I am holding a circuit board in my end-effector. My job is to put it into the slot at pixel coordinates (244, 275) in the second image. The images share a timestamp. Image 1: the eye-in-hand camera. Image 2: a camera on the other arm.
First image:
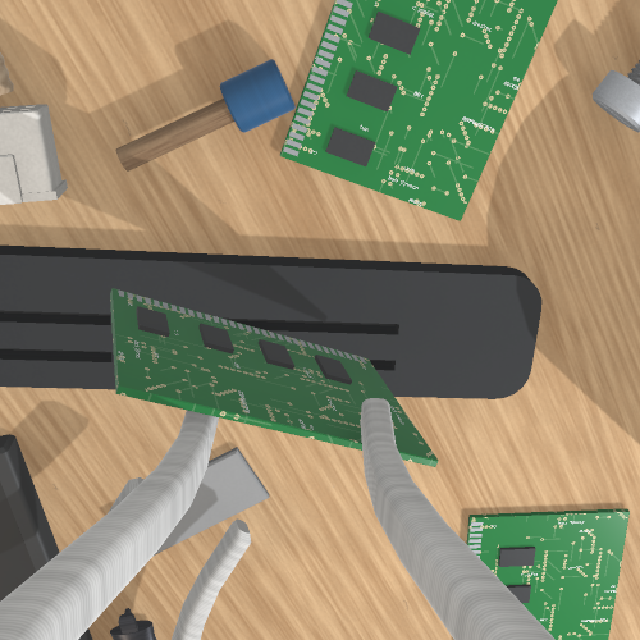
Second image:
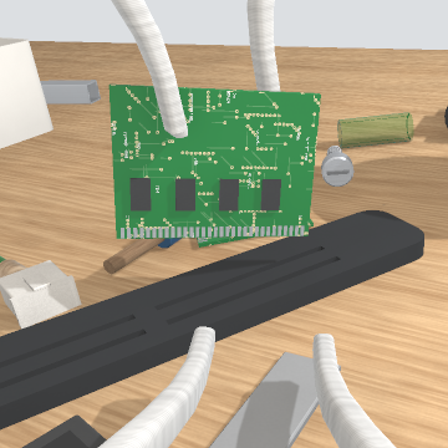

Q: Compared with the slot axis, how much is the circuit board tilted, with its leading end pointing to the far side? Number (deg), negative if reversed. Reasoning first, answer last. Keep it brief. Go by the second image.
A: Leading end at [215, 237]
30 mm back along its center line: [217, 149]
If it were straight, that would be at [201, 151]
The difference has a component of 2.0 px to the far side
At about 1.01 px/mm, that's 2.0 / 1.01 = 2.0 mm
Its tail end leans asin(2.0 / 30) = 4° that way, so its leading end points to the near side
Final answer: -4
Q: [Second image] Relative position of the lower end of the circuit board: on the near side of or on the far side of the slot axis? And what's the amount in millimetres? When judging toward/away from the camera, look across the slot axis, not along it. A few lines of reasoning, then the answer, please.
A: The second image: leading end at [215, 237], slot at [244, 275]
The first image: leading end at [246, 328], slot at [271, 325]
Let g be the gap along the axis, d the offset away from the second image's camera, and s the offset to the right in the second image
s ≈ -7.9 mm
In the second image it looks 14.4 mm out along the axis: 0.87 g + 0.5 d + 0.01 s = 14.4
In the first image it looks 0.5 mm out along the axis: 0.38 g - 0.83 d + 0.41 s = 0.5
Solving: g = 15.2 mm, d = 2.5 mm
Final answer: far side, 2.5 mm
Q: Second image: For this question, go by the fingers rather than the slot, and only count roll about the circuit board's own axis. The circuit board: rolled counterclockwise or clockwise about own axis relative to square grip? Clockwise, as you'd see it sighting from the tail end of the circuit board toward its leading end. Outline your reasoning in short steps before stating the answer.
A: Across its leading end, its midline runs from [120, 238] to [304, 235]
Square in the fingers, that would run from [124, 250] to [293, 225]
So it's rolled about 18° clockwise
Final answer: clockwise
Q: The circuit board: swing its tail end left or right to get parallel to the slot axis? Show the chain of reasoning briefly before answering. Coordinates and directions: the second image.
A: Leading end at [215, 237]
30 mm back along its center line: [217, 149]
If it were straight, that would be at [201, 151]
The difference has a component of 15.9 px right
At about 3.19 px/mm, that's 15.9 / 3.19 = 5.0 mm
Its tail end leans asin(5.0 / 30) = 10° that way, so its leading end points left
Final answer: left
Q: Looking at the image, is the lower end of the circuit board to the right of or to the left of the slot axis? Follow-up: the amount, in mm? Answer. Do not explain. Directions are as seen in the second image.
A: left, 7.9 mm
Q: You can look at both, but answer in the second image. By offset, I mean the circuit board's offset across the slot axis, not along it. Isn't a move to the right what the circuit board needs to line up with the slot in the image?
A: Yes
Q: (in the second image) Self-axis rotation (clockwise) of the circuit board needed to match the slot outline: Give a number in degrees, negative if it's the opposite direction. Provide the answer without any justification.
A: -18
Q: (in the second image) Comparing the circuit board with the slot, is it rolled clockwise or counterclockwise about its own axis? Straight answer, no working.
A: clockwise
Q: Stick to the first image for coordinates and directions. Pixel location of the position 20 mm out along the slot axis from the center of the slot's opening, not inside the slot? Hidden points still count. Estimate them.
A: [272, 358]
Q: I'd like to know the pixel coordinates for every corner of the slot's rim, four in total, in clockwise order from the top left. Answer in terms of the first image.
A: [140, 315], [399, 324], [398, 334], [140, 326]
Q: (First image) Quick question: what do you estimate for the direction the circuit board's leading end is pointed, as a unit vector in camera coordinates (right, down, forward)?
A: [-0.26, -0.38, 0.89]
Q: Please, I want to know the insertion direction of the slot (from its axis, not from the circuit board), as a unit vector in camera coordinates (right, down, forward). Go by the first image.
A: [-0.08, -0.37, 0.92]
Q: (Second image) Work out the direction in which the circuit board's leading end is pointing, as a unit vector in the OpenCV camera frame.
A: [-0.08, 0.90, 0.42]
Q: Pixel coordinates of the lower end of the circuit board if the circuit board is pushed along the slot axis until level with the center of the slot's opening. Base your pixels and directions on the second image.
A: [221, 275]
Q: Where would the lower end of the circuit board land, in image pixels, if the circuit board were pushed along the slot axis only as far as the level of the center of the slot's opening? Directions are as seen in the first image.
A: [247, 304]
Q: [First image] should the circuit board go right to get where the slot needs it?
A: yes
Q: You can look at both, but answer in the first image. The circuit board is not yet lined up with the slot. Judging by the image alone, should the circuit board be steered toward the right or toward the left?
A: Toward the right
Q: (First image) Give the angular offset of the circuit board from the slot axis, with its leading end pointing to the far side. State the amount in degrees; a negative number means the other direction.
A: -1
